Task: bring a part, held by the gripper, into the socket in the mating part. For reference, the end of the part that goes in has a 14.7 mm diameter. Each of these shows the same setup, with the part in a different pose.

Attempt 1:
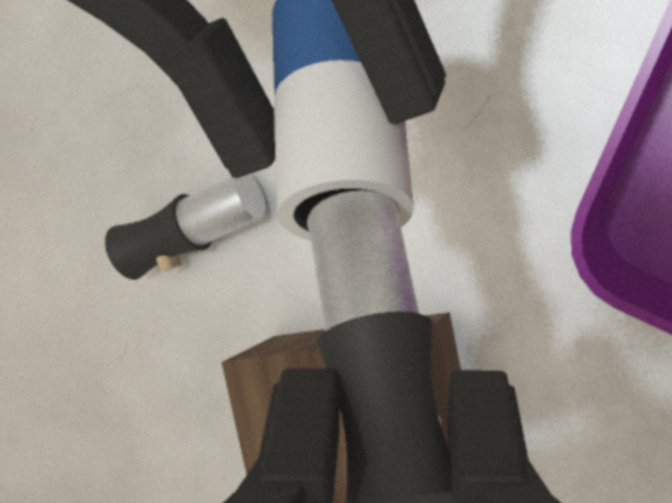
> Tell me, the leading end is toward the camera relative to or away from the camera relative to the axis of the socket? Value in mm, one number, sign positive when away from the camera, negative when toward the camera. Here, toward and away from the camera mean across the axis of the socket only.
-2.1

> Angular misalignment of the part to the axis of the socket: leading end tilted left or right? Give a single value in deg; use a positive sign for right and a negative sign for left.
-6

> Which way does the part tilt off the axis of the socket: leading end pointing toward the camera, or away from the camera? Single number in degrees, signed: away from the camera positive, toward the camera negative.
0
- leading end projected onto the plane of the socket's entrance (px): [351, 207]

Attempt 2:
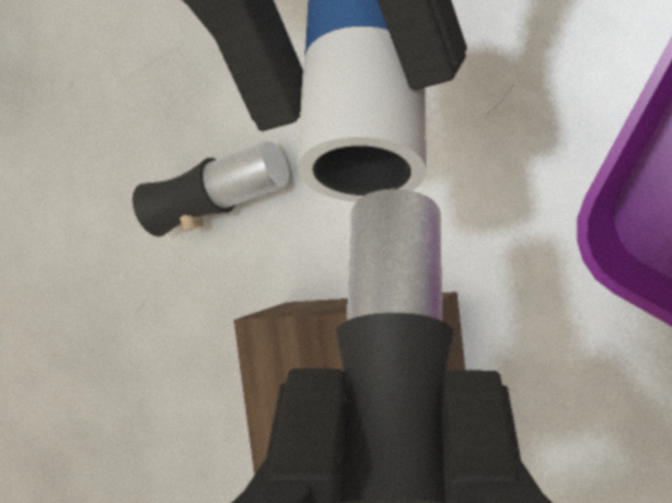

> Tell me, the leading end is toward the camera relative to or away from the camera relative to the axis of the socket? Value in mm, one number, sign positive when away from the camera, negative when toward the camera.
-6.9

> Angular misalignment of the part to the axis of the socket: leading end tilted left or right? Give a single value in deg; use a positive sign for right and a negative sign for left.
0

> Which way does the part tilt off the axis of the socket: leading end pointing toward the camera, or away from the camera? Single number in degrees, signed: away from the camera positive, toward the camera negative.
0
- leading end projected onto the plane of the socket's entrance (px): [396, 151]

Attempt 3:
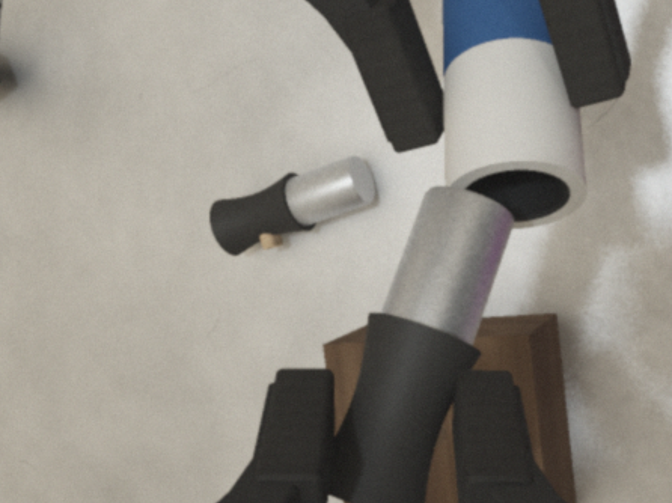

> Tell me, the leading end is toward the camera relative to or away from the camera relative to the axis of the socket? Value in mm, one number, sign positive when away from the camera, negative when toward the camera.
-3.2

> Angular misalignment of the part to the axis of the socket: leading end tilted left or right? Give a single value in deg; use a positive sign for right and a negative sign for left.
21

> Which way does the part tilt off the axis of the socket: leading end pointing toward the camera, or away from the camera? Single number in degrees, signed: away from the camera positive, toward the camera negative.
-10
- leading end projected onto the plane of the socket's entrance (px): [469, 189]

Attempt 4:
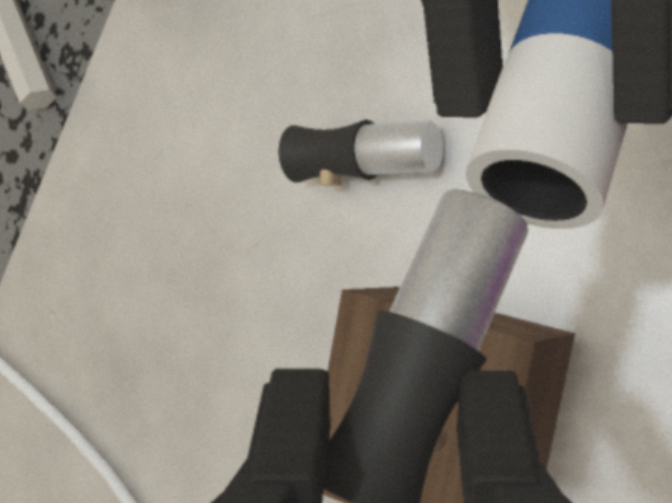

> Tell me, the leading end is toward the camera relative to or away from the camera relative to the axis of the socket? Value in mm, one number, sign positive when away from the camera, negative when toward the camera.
-0.7

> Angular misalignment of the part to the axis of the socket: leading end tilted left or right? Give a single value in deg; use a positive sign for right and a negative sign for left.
5

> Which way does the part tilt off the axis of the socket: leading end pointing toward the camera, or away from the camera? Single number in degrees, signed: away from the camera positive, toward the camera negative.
-11
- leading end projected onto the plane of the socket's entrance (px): [497, 177]

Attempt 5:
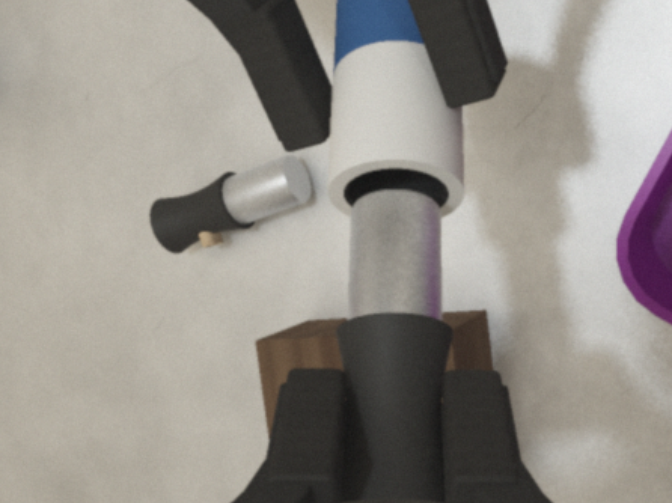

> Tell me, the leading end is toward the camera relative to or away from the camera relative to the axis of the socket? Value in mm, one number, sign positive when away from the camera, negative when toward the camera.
0.0

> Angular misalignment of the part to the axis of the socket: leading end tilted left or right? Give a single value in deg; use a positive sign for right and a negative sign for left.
0

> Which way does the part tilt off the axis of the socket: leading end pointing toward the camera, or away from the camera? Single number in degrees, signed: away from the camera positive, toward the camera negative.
0
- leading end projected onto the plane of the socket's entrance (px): [396, 195]
